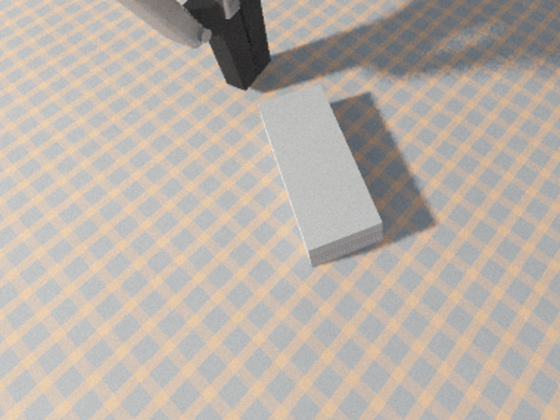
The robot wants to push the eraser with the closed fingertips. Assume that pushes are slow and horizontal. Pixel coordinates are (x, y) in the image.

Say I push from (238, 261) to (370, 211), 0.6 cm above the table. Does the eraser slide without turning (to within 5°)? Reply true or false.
false

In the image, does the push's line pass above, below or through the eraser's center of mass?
Below it

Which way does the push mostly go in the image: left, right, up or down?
right
